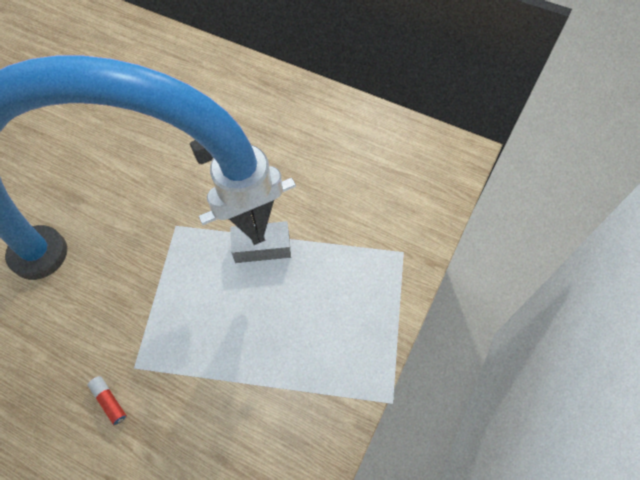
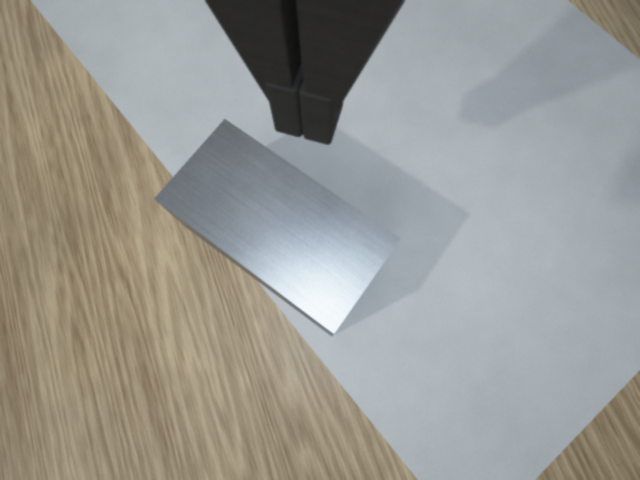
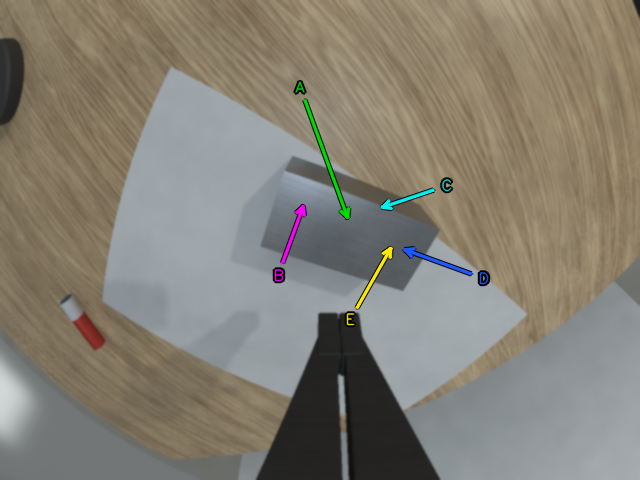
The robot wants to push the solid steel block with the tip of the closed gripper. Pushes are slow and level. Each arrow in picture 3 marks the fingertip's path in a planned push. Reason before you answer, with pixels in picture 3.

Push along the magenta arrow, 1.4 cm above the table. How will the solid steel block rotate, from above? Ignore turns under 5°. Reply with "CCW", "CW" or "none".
Center of mass: (348, 222)
Path: (282, 262) to (303, 206)
Looking along the push, its line passes 2.9 cm left of the center of mass.
Pushing on the left turns it clockwise.
Answer: CW
